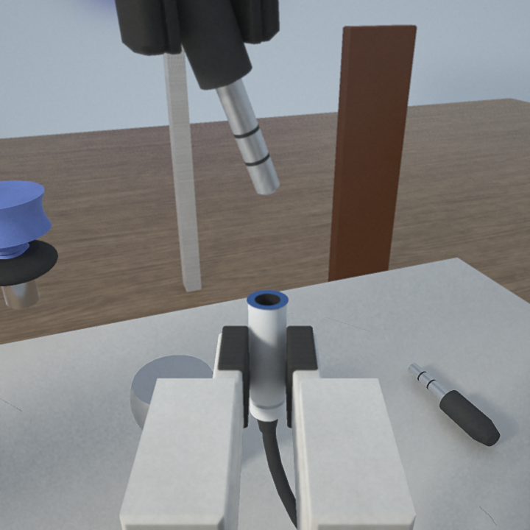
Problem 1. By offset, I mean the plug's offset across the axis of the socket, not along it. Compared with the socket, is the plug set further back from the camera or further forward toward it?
Further back

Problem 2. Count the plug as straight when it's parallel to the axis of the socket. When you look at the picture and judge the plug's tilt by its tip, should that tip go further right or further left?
The tip should go further left.

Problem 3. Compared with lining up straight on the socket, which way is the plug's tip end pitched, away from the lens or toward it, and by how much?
Away from the lens, 13°

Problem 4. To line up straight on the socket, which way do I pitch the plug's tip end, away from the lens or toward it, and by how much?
Toward the lens, 13°
